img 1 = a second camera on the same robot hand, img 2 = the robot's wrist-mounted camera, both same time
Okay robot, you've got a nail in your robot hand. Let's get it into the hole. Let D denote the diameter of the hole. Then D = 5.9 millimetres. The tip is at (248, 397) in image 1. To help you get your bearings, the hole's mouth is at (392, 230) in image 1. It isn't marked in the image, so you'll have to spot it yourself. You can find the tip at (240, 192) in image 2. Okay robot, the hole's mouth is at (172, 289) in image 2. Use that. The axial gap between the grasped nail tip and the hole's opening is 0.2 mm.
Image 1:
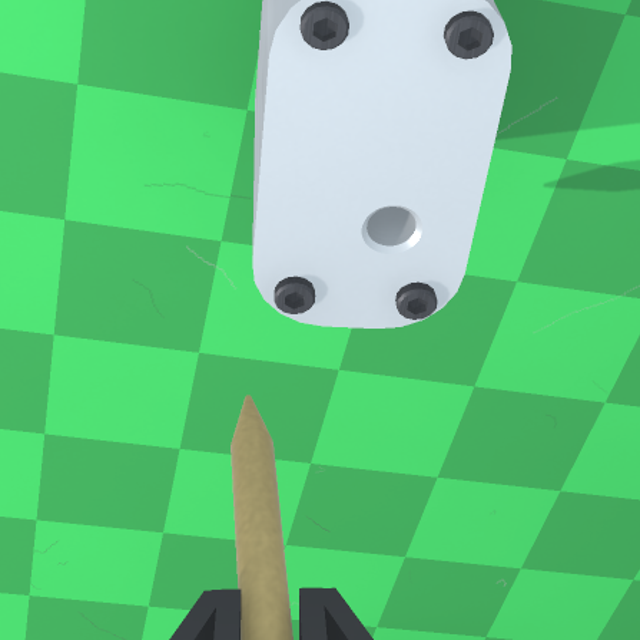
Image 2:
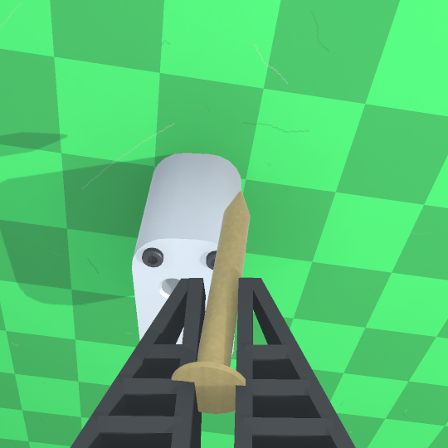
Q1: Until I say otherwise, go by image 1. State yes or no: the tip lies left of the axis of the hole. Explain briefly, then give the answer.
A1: Tip at (248, 397), hole at (392, 230)
Gap along the axis ≈ 0.2 mm
Pushed straight in, it lands at (248, 396)
Its miss has a component of 153.8 px left
Scale that way ≈ 7.9 px/mm
Offset = 153.8 / 7.9 = 19.5 mm
Answer: yes
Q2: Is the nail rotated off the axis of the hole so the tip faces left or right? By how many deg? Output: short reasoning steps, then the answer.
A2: Tip at (248, 397)
30 mm back along its center line: (264, 610)
If it were straight, that would be at (244, 615)
The difference has a component of 21.1 px right
At about 9.38 px/mm, that's 21.1 / 9.38 = 2.2 mm
Its back end leans asin(2.2 / 30) = 4° that way, so its tip points left
Answer: 4° left
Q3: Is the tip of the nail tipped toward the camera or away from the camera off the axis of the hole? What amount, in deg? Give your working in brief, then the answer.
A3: Tip at (248, 397)
30 mm back along its center line: (264, 610)
If it were straight, that would be at (244, 615)
The difference has a component of 3.3 px toward the camera
At about 5.59 px/mm, that's 3.3 / 5.59 = 0.6 mm
Its back end leans asin(0.6 / 30) = 1° that way, so its tip points away from the camera
Answer: 1° away
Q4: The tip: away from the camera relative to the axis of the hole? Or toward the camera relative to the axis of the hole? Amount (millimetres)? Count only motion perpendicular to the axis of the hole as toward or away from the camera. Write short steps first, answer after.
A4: Image 1: tip at (248, 397), hole at (392, 230)
Image 2: tip at (240, 192), hole at (172, 289)
Let g be the gap along the axis, d the offset away from image 1's camera, and s the offset to the right in image 1
s ≈ -19.5 mm
In image 1 it looks 18.5 mm out along the axis: 0.63 g + 0.77 d + 0.1 s = 18.5
In image 2 it looks -22.5 mm out along the axis: 0.68 g - 0.7 d + 0.21 s = -22.5
Solving: g = 0.1 mm, d = 26.4 mm
Answer: 26.4 mm away
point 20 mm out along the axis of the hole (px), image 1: (414, 353)
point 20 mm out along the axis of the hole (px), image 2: (163, 348)
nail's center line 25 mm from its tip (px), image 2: (228, 271)
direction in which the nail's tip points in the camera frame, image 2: [0.13, -0.73, 0.67]
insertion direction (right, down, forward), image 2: [0.06, -0.72, 0.69]
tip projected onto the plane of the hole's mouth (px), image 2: (240, 192)
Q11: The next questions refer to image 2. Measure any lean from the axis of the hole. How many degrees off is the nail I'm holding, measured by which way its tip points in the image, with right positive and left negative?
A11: 4°
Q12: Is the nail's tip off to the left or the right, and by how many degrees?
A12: The right, 4°
